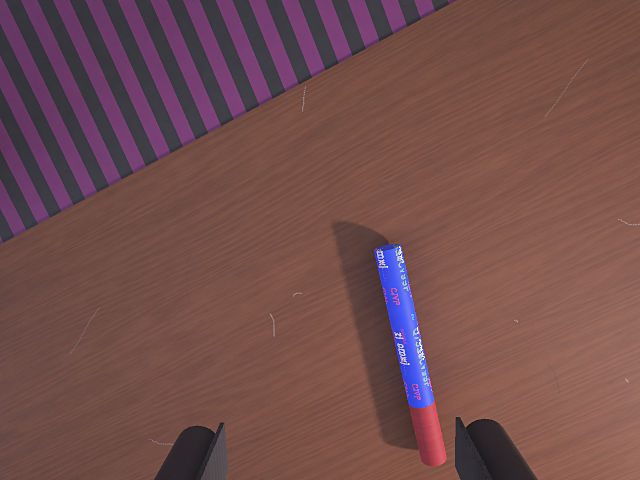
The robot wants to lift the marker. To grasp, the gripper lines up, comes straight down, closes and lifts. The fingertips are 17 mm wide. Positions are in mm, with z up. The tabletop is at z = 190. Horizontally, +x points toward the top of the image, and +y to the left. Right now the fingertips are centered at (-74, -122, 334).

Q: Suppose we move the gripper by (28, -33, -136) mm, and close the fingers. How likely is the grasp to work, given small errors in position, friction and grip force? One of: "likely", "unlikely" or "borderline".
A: borderline
